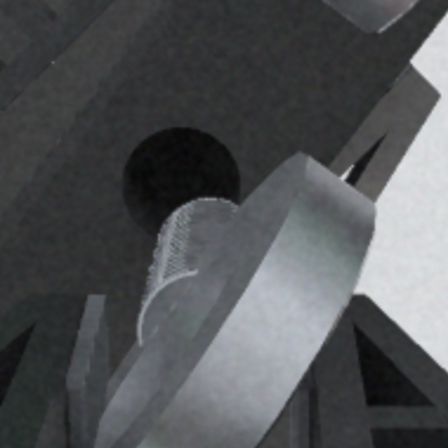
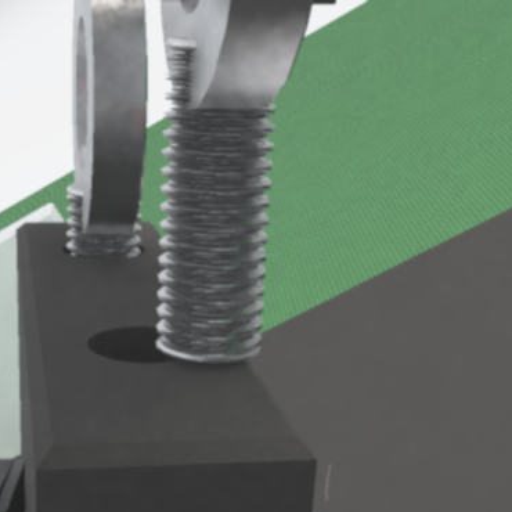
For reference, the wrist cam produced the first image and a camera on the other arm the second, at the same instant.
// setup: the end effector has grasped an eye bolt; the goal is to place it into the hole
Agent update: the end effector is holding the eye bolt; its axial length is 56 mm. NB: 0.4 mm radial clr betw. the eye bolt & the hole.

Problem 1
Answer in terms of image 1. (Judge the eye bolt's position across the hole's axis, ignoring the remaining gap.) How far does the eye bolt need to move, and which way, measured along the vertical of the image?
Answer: 5.7 mm toward the top
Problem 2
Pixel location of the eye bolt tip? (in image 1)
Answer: [211, 248]
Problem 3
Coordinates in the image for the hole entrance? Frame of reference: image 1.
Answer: [181, 185]
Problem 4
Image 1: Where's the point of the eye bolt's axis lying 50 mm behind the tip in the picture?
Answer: [189, 433]
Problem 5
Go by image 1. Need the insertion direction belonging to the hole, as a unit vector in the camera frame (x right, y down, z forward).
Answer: [0.01, -0.19, 0.98]
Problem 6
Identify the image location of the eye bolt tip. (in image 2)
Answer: [208, 349]
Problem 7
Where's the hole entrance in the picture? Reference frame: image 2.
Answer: [144, 343]
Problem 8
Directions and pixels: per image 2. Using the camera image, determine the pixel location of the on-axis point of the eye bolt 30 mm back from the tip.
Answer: [224, 6]
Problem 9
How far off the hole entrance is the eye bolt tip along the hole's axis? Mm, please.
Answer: 0.4 mm
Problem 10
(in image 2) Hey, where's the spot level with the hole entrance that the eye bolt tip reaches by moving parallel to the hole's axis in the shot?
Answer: [207, 352]
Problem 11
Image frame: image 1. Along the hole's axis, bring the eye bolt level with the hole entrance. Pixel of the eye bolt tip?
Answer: [211, 247]
